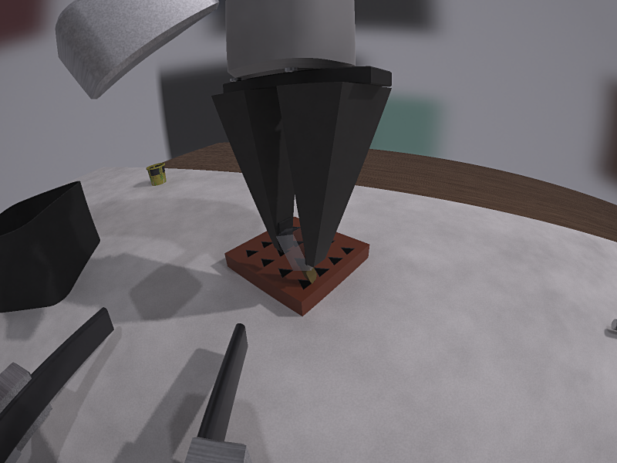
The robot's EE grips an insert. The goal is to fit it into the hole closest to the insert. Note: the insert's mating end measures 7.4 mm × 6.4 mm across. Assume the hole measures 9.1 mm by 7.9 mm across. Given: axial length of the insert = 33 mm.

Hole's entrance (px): (305, 283)
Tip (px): (312, 281)
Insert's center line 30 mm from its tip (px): (291, 237)
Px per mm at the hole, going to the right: 1.7
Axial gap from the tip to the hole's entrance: 1 mm
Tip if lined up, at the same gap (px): (305, 281)
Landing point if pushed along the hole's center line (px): (312, 282)
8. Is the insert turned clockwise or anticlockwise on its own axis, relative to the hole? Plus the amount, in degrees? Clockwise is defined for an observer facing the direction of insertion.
Hard to tell from this view: somewhere between 0.0° and 29.0° anticlockwise. A closer look or another angle would help.
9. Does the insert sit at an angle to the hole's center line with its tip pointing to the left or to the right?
Right
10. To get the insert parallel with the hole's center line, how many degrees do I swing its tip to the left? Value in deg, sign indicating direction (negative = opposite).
20.5
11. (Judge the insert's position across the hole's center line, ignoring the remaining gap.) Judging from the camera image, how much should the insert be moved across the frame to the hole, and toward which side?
4 mm toward the left
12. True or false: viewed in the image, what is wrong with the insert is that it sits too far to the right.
True
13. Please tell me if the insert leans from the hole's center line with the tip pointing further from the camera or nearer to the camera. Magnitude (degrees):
Nearer, 7.9°
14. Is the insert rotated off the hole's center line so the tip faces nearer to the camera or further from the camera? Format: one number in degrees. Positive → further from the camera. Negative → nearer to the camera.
-7.9
